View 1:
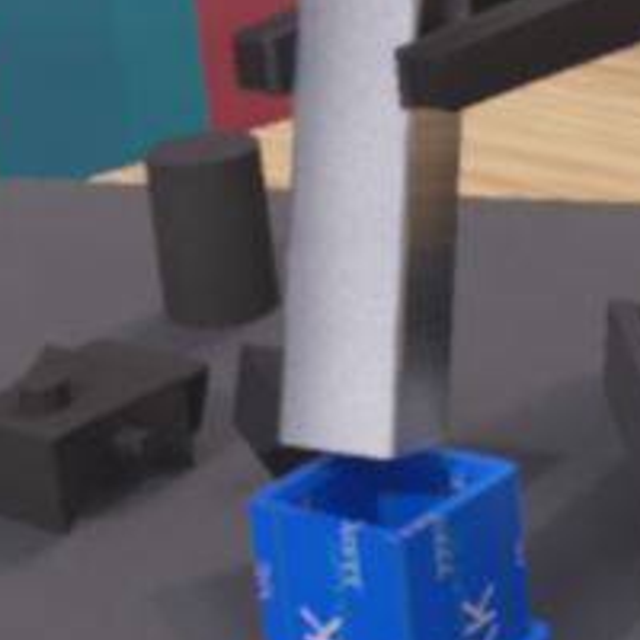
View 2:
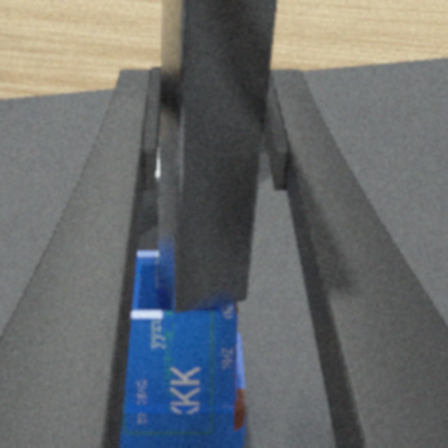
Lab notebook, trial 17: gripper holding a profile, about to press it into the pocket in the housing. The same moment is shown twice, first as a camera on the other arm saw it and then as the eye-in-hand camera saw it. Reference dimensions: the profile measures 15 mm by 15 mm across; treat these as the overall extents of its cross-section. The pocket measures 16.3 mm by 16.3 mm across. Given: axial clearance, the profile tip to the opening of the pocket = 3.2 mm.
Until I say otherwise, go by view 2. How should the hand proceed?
Tilt the profile's rear end 15° away from the camera, pivoting on its tip. Turn it 14° clockwise, as seen from its rear end. Move the profile 4 mm left and 3 mm away from the camera. Then slide it straight in.
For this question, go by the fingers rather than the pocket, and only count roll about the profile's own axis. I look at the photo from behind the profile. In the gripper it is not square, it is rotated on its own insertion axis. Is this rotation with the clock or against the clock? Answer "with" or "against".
against
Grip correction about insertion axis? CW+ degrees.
+14°
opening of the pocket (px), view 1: [381, 483]
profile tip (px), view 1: [363, 441]
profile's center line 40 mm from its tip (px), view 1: [379, 93]
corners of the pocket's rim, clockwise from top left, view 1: [280, 496], [371, 443], [482, 469], [393, 525]
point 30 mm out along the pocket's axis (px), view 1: [354, 232]
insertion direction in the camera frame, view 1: [0.12, 0.94, 0.31]
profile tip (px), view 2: [201, 276]
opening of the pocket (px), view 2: [179, 282]
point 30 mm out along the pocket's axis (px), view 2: [178, 149]
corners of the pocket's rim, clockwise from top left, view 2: [141, 259], [218, 259], [221, 307], [136, 307]
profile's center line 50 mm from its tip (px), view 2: [213, 76]
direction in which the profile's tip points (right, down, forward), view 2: [-0.03, 0.81, 0.58]
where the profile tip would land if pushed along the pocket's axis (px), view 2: [201, 290]
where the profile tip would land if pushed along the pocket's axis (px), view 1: [366, 466]
